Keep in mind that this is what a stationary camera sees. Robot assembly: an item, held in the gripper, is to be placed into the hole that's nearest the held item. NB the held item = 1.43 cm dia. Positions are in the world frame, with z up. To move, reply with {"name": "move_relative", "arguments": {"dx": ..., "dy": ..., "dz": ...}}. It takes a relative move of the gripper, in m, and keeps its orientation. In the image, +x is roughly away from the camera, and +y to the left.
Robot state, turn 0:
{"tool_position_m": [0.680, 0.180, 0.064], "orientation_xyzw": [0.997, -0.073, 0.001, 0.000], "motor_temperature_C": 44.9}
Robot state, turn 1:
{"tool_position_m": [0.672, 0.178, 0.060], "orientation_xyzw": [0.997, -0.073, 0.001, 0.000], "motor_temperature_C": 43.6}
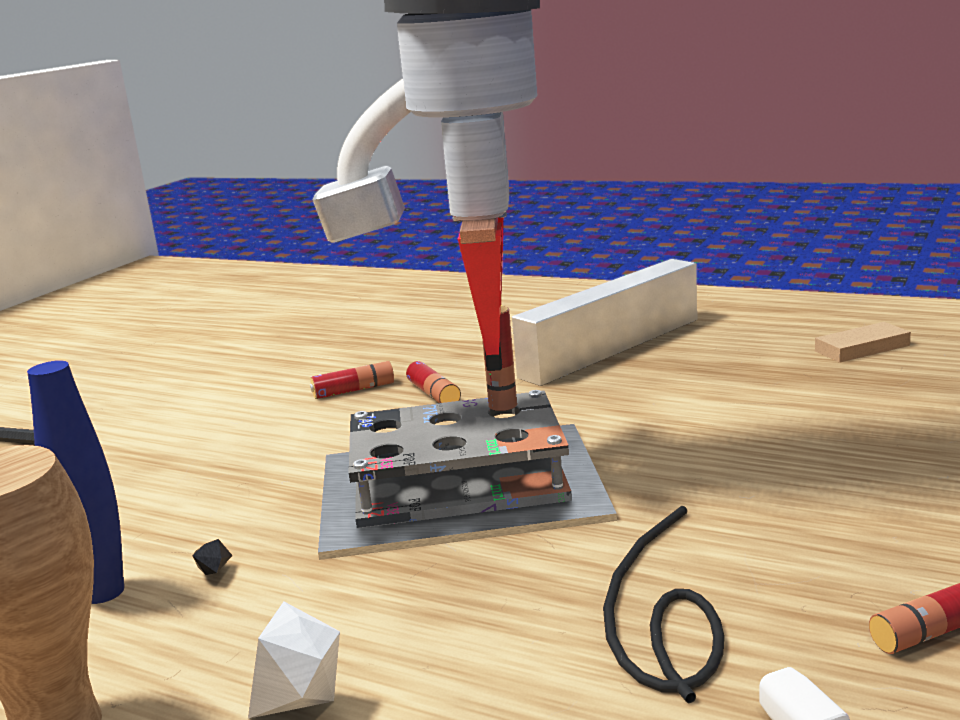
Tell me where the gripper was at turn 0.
[0.680, 0.180, 0.064]
